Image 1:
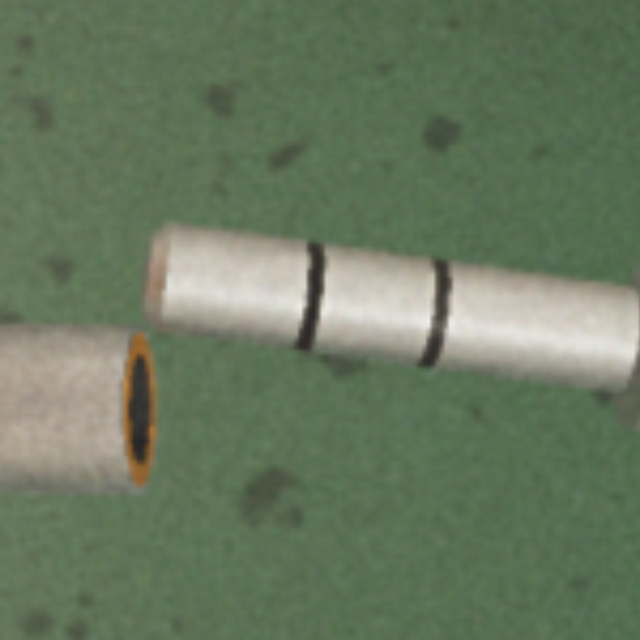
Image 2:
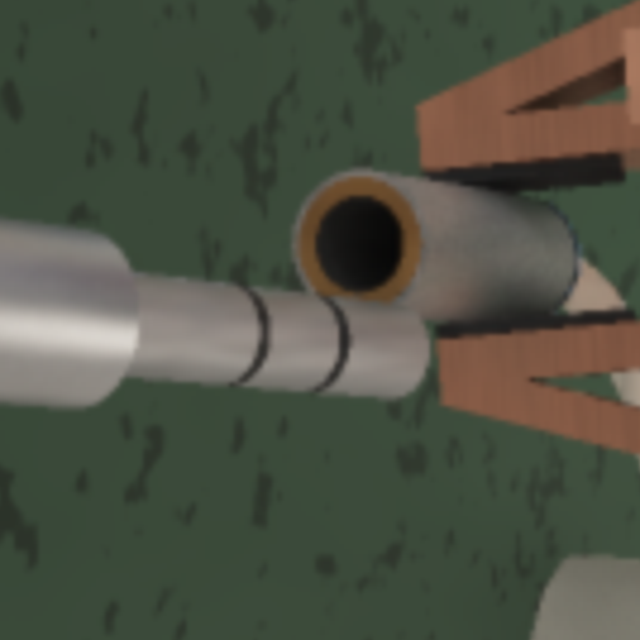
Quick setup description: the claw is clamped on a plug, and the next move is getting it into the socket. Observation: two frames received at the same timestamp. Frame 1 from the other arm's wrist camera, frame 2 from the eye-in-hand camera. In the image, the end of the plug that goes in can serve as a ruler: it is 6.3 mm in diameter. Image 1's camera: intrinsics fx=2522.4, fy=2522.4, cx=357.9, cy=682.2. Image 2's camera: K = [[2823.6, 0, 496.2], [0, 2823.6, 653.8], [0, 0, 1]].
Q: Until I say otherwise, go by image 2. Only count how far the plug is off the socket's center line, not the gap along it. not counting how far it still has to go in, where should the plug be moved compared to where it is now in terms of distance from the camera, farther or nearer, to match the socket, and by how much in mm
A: farther, 3.8 mm
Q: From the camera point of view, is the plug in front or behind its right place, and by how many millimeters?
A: In front, 3.8 mm
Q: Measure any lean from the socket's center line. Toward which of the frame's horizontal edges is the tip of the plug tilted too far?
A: Toward the bottom edge
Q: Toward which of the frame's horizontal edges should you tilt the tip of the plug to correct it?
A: Toward the top edge
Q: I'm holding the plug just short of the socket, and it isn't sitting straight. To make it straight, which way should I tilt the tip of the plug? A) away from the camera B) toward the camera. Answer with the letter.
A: A
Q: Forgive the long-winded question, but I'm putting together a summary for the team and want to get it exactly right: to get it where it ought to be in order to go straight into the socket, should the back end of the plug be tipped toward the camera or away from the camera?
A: Toward
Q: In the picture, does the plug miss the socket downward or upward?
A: It misses downward in the picture.
